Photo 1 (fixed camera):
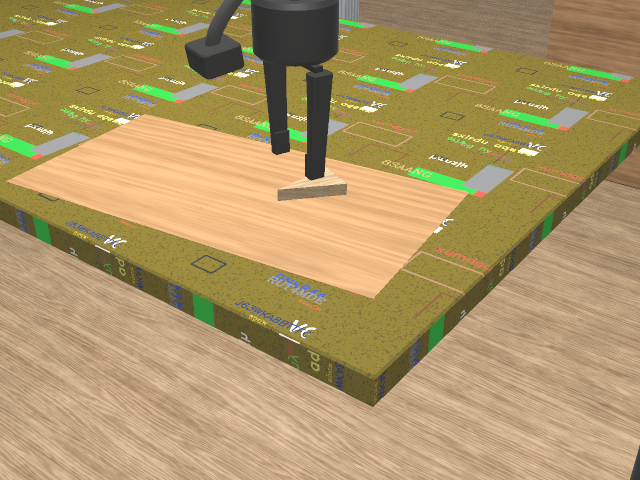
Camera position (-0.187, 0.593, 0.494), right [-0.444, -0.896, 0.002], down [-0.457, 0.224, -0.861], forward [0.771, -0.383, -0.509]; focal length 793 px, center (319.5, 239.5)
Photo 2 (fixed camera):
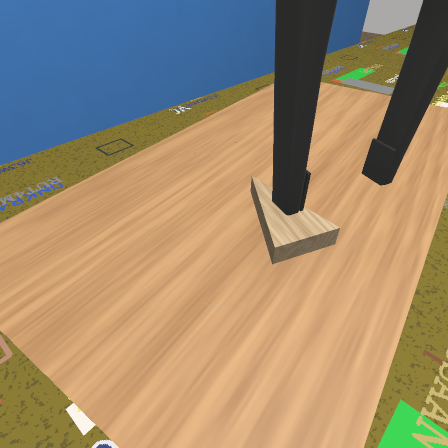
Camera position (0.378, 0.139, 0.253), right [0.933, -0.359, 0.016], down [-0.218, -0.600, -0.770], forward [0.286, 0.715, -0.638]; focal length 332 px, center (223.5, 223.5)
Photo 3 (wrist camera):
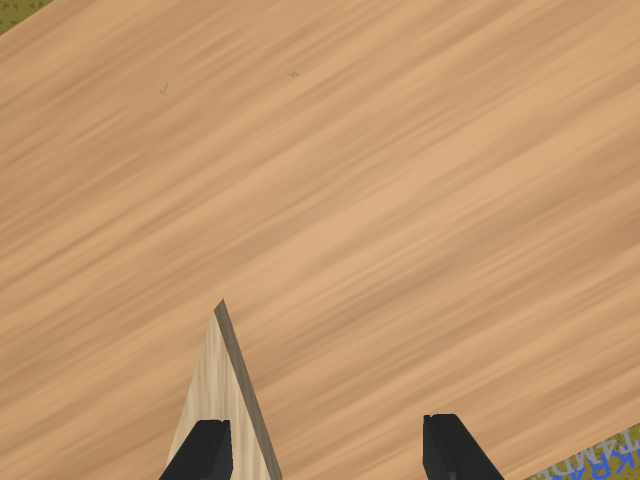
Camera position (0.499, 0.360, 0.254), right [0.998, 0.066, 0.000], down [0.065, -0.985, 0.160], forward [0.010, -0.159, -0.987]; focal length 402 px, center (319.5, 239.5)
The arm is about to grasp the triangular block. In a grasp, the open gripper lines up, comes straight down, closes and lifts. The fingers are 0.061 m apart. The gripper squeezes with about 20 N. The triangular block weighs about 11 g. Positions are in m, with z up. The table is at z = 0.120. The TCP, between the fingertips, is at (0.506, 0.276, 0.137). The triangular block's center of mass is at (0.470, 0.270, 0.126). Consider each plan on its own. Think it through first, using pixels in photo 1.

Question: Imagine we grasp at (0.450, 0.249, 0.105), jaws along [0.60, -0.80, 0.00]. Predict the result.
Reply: Open fingertips: (330, 220) and (356, 195)
Their height above the table: -0.015 m
Way in: a finger hits the table at (349, 181).
Answer: A finger hits the table on the way in.

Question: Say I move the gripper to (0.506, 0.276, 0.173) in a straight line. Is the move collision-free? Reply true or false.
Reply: Path of the gripper's tip: (297, 163) to (296, 132)
Height above the table: 0.017 m to 0.053 m
Nothing is in the way.
Answer: true

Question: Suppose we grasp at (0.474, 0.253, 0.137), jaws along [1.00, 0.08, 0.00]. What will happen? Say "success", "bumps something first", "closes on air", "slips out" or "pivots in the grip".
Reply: Open fingertips: (315, 161) and (346, 183)
Their height above the table: 0.017 m
Way in: clear.
Between the pads: nothing. They close 0.004 m short of it.
Answer: closes on air

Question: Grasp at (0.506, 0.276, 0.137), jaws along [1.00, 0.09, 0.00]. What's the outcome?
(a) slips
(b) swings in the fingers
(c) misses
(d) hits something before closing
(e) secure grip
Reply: Open fingertips: (283, 153) and (312, 174)
Their height above the table: 0.017 m
Way in: clear.
Between the pads: nothing. They close 0.004 m short of it.
Answer: c

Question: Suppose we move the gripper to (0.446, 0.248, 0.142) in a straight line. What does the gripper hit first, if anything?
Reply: Path of the gripper's tip: (297, 163) to (347, 176)
Height above the table: 0.017 m to 0.022 m
Nothing is in the way.
Answer: Nothing
